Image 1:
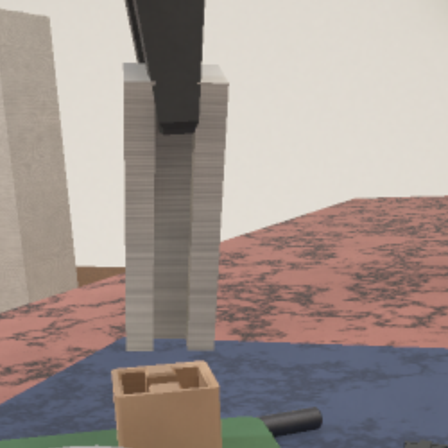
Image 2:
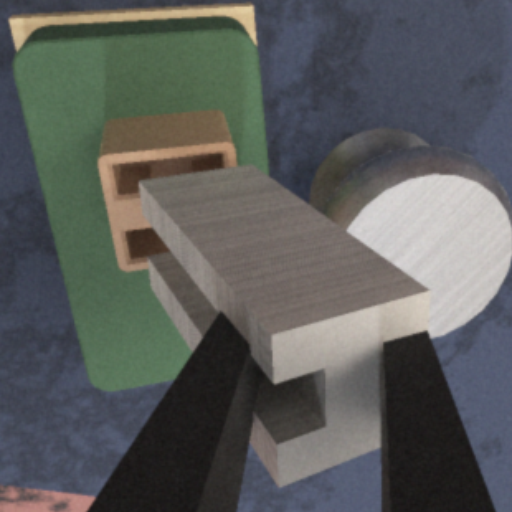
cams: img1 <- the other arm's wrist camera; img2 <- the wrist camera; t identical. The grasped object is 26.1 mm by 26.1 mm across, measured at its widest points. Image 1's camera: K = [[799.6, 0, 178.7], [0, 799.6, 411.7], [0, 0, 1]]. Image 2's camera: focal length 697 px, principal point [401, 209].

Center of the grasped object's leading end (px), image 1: [168, 330]
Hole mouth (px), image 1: [162, 377]
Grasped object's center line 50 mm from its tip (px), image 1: [171, 168]
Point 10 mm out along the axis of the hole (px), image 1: [160, 347]
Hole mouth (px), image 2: [176, 208]
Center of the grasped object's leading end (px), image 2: [201, 225]
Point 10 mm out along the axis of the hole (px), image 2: [177, 224]
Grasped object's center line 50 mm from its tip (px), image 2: [288, 316]
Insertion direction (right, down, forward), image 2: [-0.31, -0.41, 0.86]
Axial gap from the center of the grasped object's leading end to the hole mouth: 16.6 mm
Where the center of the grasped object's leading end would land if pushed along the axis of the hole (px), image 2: [197, 196]
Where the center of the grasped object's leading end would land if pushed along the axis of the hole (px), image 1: [171, 381]
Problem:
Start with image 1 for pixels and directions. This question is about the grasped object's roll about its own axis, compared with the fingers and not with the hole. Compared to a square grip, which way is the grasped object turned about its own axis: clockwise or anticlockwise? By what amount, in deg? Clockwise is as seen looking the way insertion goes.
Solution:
Anticlockwise, 1°
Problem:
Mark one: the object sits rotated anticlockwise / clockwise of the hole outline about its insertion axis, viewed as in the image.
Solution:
clockwise
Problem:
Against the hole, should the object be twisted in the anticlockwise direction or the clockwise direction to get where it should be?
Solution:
anticlockwise
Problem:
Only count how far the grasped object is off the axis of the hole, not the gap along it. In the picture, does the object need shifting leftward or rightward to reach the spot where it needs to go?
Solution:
It needs shifting leftward.
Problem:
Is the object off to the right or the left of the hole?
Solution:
It's off to the right.
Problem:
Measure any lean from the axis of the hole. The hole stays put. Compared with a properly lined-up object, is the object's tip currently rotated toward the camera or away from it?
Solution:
The tip is rotated 14° away from the camera.
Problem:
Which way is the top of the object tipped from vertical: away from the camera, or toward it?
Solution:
toward
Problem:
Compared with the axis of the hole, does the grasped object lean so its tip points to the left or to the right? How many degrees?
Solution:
Left, 5°
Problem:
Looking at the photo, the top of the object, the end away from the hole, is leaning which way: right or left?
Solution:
right
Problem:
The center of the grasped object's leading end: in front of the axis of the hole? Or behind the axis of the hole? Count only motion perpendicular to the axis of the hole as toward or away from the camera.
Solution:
In front
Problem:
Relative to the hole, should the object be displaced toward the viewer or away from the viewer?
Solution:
Away from the viewer
